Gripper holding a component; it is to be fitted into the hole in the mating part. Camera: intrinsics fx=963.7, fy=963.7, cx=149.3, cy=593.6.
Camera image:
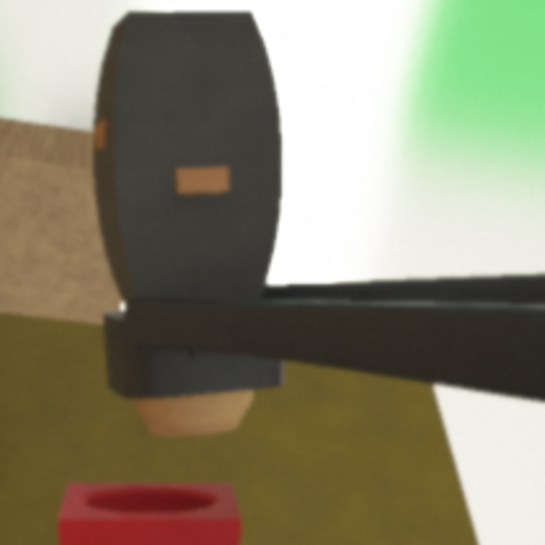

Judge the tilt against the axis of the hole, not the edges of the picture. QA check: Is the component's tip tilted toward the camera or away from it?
The tip is tilted 2° toward the camera.
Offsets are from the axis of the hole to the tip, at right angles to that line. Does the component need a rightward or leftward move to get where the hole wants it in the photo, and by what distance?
Leftward, 8 mm
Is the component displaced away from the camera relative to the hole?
Yes
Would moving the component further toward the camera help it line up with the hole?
Yes
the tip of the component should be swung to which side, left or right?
left
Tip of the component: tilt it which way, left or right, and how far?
3° to the left
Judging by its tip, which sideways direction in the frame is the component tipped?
Right
